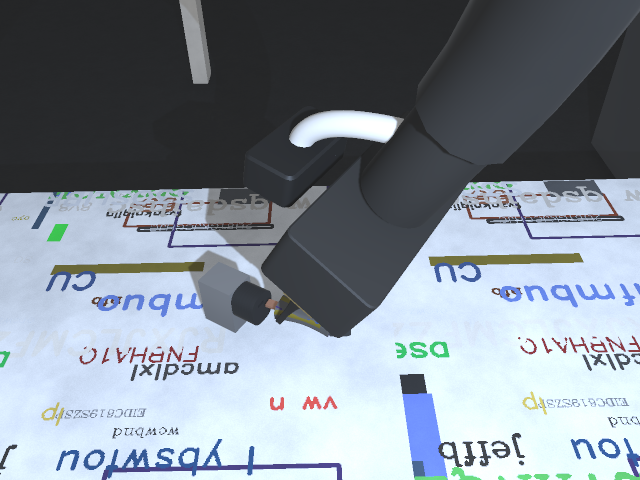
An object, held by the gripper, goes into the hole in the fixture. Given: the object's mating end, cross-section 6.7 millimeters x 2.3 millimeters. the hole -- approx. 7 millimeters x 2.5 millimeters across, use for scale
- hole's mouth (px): (260, 304)
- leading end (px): (267, 302)
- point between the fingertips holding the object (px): (287, 311)
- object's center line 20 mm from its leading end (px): (291, 310)
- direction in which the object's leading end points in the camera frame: [-0.92, -0.27, 0.27]
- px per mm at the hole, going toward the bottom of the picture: 1.4
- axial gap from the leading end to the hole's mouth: 2 mm
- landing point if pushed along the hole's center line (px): (264, 301)
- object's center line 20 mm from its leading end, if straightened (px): (289, 312)
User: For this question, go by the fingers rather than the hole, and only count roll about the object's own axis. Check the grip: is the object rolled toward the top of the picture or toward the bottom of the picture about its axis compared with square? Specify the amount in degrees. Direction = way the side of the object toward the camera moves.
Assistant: Hard to tell from this view: probably between 41° up and 10° down. I'd look again from closer, or from another side.
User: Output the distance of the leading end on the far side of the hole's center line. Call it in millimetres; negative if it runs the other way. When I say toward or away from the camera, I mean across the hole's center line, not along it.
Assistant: +4
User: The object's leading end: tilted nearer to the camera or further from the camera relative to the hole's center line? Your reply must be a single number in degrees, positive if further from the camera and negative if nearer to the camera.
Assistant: -8
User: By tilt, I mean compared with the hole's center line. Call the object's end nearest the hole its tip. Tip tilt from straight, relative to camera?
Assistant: 8° toward the camera.
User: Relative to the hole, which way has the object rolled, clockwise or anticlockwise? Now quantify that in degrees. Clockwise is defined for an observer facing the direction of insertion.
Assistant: Can't tell exactly from this view: somewhere between 42° clockwise and 10° anticlockwise. A closer look or another angle would help.
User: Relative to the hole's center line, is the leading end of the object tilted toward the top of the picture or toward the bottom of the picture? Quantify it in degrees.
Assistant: 6° down
